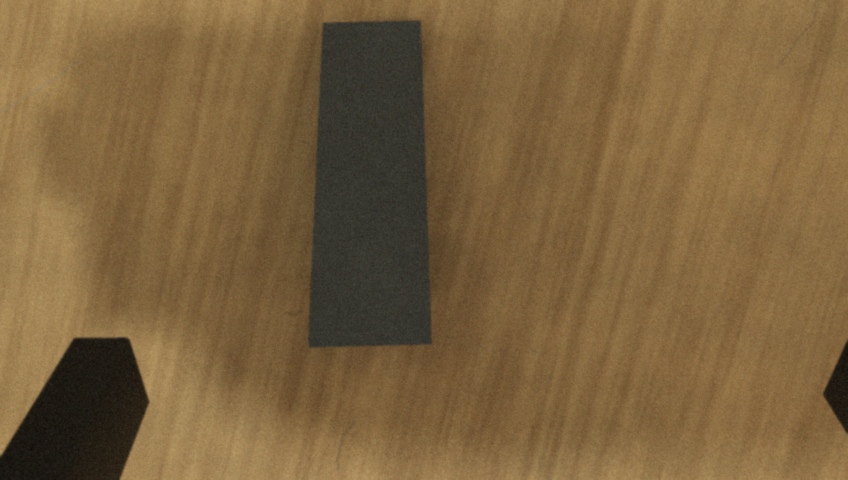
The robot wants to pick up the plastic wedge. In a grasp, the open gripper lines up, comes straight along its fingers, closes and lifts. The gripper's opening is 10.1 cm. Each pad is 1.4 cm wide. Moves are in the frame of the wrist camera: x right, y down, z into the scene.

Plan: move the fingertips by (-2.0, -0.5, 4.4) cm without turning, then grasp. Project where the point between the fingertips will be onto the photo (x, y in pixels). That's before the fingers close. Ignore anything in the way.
(371, 307)

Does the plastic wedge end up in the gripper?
No
